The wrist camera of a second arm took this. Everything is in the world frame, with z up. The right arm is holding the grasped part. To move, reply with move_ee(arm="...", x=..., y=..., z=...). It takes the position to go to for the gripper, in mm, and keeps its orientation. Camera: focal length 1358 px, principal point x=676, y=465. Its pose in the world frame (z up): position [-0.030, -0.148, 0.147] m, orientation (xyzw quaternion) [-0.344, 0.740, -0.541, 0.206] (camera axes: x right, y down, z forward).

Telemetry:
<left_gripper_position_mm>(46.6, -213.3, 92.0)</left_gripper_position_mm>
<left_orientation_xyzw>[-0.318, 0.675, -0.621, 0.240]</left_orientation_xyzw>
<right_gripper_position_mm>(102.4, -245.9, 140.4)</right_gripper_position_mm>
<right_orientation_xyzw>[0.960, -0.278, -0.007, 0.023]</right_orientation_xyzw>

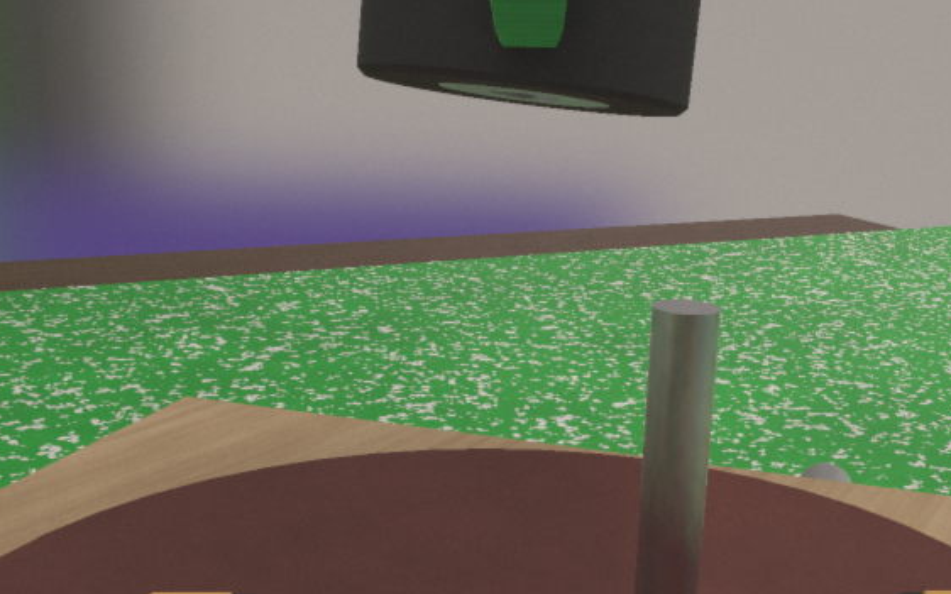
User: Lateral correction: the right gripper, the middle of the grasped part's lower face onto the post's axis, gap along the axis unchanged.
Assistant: move_ee(arm="right", x=81.7, y=-254.3, z=140.4)

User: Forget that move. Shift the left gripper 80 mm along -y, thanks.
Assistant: move_ee(arm="left", x=46.6, y=-293.3, z=92.0)
